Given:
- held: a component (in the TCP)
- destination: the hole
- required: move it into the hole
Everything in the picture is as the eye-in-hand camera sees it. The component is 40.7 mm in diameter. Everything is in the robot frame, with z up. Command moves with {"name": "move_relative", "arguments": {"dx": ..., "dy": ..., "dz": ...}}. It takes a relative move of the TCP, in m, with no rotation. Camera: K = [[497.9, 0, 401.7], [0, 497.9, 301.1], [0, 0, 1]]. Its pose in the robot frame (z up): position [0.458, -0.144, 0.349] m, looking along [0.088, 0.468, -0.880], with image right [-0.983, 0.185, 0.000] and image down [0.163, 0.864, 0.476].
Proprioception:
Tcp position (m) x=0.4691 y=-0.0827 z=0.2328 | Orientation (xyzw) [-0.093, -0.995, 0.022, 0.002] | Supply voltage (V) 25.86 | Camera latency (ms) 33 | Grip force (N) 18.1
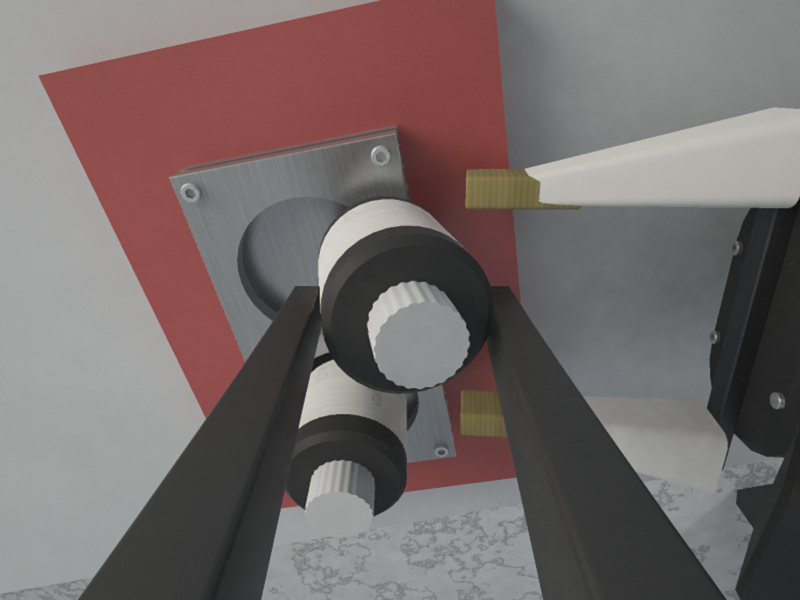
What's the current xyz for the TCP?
x=0.4691 y=-0.0827 z=0.2328
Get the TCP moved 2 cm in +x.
{"name": "move_relative", "arguments": {"dx": 0.0200, "dy": 0.0000, "dz": 0.0000}}
